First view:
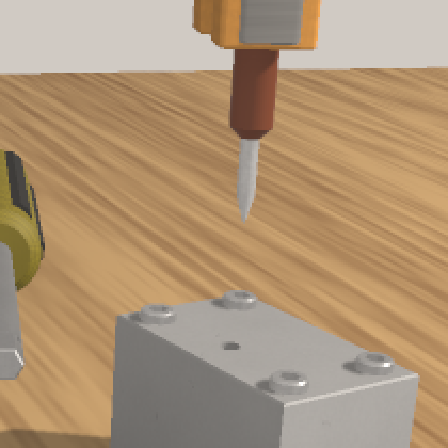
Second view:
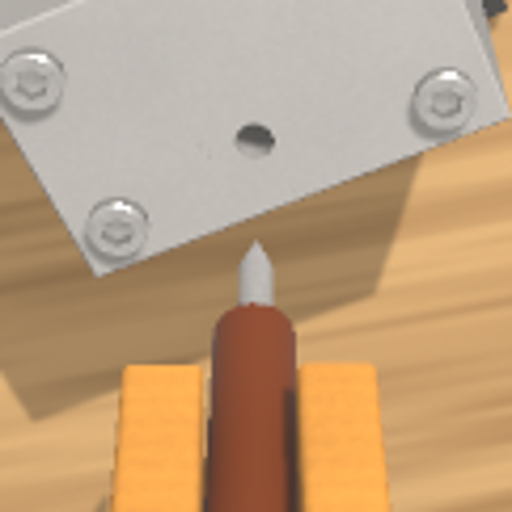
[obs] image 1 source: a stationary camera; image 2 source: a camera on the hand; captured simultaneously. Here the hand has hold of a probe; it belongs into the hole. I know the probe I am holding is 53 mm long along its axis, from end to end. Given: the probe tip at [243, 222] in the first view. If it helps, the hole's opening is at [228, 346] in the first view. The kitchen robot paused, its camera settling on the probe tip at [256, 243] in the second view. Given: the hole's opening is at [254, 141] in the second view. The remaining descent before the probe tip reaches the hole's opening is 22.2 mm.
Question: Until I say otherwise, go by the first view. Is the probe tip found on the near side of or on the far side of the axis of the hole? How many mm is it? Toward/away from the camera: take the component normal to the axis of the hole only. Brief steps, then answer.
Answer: The first view: tip at [243, 222], hole at [228, 346]
The second view: tip at [256, 243], hole at [254, 141]
Let g be the gap along the axis, d the offset away from the first view's camera, and s the offset to the right in the first view
s ≈ 0.8 mm
In the first view it looks 21.0 mm out along the axis: 0.94 g + 0.34 d = 21.0
In the second view it looks 0.0 mm across the axis (right is positive): -0.96 d + 0.27 s = 0.0
Solving: g = 22.3 mm, d = 0.2 mm
=> far side, 0.2 mm
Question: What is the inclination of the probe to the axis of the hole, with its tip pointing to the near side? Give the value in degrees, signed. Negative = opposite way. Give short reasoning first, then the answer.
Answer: If it were straight, the probe would be seen about 75° from end-on
It's seen about 76° from end-on
Its tail end leans 76 - 75 = 1° to the far side, so its tip points to the near side
=> +1
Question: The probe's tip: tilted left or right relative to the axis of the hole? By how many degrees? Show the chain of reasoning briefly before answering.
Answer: Tip at [243, 222]
20 mm back along its center line: [252, 101]
If it were straight, that would be at [253, 102]
The difference has a component of 0.7 px left
At about 6.14 px/mm, that's 0.7 / 6.14 = 0.1 mm
Its tail end leans asin(0.1 / 20) = 0° that way
=> 0 degrees
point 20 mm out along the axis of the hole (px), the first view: [237, 234]
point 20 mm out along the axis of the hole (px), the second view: [256, 239]
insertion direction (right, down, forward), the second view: [-0.06, -0.59, 0.81]
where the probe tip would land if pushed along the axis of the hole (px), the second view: [254, 134]
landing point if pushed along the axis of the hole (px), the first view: [233, 346]
